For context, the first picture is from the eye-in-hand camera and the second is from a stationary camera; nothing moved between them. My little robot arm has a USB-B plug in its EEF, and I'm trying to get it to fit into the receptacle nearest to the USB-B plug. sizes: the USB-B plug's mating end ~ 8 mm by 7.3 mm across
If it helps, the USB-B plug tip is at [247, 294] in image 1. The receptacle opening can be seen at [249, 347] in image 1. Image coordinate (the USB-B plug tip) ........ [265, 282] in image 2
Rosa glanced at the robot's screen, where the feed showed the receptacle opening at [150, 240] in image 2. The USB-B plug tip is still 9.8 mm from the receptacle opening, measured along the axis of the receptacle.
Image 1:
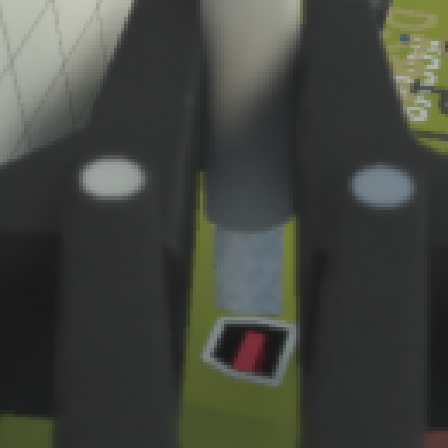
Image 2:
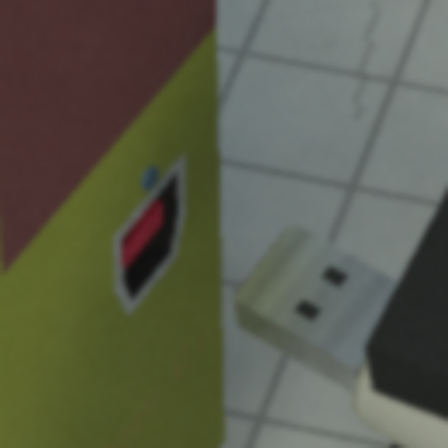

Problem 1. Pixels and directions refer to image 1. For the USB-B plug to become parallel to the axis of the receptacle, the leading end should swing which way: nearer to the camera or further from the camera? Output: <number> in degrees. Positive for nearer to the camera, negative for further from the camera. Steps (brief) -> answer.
If it were straight, the USB-B plug would be seen about 45° from end-on
It's seen about 53° from end-on
Its back end leans 53 - 45 = 8° further from the camera, so its leading end points nearer to the camera
So: -8
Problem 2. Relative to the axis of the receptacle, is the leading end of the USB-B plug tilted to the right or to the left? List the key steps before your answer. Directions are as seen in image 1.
Leading end at [247, 294]
30 mm back along its center line: [250, 66]
If it were straight, that would be at [261, 85]
The difference has a component of 12.5 px to the left
At about 9.8 px/mm, that's 12.5 / 9.8 = 1.3 mm
Its back end leans asin(1.3 / 30) = 2° that way, so its leading end points to the right
So: Right
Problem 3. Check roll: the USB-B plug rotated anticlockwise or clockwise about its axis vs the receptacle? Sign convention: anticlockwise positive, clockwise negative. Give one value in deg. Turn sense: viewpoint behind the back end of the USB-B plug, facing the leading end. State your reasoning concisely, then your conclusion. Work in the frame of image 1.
Across its leading end, its midline runs from [215, 294] to [279, 295]
Matched to the receptacle, that would run from [217, 289] to [278, 299]
So it's rolled about 14° anticlockwise
So: 14
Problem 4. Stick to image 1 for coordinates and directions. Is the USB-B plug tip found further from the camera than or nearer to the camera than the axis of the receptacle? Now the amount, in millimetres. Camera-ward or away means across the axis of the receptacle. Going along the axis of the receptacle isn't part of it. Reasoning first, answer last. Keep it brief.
Image 1: leading end at [247, 294], receptacle at [249, 347]
Image 2: leading end at [265, 282], receptacle at [150, 240]
Let g be the gap along the axis, d the offset away from image 1's camera, and s the offset to the right in image 1
s ≈ -0.7 mm
In image 1 it looks 6.2 mm out along the axis: 0.68 g + 0.74 d = 6.2
In image 2 it looks 9.4 mm out along the axis: 0.93 g - 0.18 d - 0.33 s = 9.4
Solving: g = 9.7 mm, d = -0.6 mm
So: Nearer, 0.6 mm
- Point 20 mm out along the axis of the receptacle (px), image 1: [258, 228]
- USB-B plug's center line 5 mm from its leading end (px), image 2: [317, 313]
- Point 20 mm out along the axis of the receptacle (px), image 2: [377, 330]
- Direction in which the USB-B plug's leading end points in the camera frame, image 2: [-0.81, -0.45, 0.37]
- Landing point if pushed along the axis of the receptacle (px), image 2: [155, 239]
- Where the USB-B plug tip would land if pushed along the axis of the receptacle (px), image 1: [243, 350]
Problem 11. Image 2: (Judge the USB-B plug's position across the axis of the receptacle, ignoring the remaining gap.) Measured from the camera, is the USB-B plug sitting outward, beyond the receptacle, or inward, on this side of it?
Outward
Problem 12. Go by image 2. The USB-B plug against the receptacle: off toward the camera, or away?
away
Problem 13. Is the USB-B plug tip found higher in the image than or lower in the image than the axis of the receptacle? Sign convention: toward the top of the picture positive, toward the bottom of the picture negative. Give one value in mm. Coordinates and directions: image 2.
0.2
